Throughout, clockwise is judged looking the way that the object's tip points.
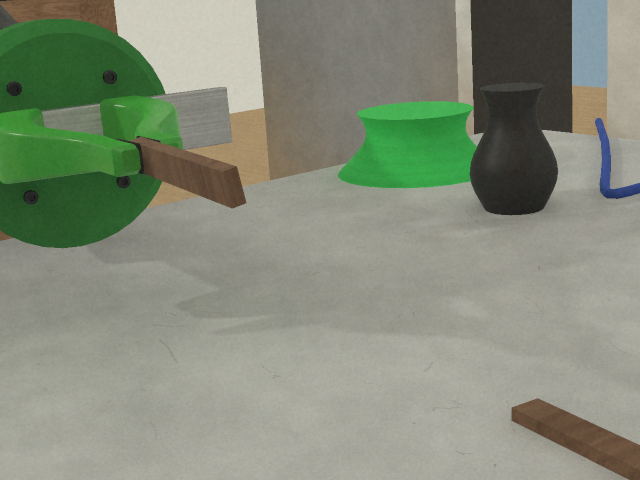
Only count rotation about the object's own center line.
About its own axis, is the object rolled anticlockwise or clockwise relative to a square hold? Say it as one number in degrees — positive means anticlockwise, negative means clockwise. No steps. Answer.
-10

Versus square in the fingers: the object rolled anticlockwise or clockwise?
Clockwise

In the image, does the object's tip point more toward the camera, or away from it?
Toward
